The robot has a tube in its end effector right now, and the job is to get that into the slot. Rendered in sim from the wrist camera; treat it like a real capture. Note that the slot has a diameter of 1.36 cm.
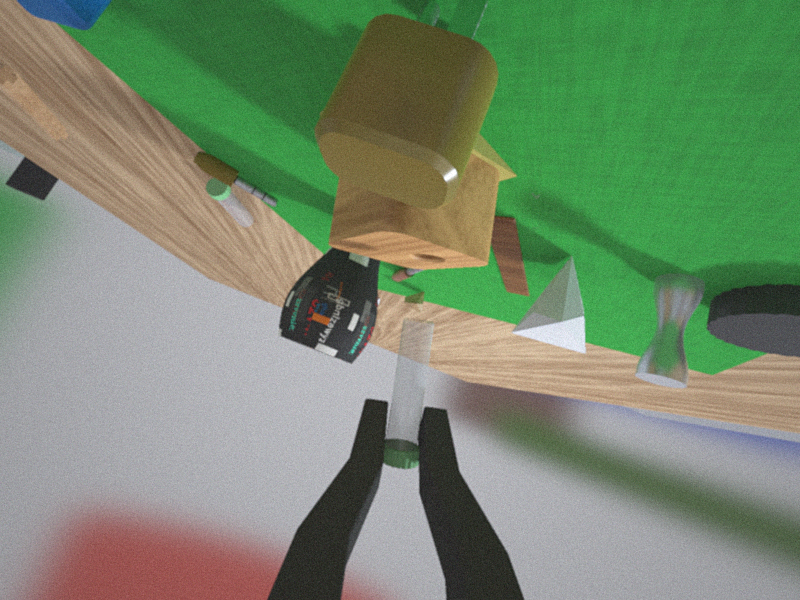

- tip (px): [418, 319]
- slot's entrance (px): [427, 258]
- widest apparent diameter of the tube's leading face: 28 px
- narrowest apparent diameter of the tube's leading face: 1 px
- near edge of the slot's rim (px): [427, 254]
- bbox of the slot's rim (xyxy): [411, 254, 443, 261]
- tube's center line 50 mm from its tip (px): [401, 442]
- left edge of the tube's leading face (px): [405, 317]
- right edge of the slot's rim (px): [443, 260]
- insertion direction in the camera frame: [0.15, -0.99, 0.07]
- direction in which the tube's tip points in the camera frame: [0.14, -0.99, 0.07]
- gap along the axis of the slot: 26.0 mm
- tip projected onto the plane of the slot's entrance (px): [427, 258]
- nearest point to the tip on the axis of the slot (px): [418, 319]
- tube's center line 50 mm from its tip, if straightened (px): [401, 442]
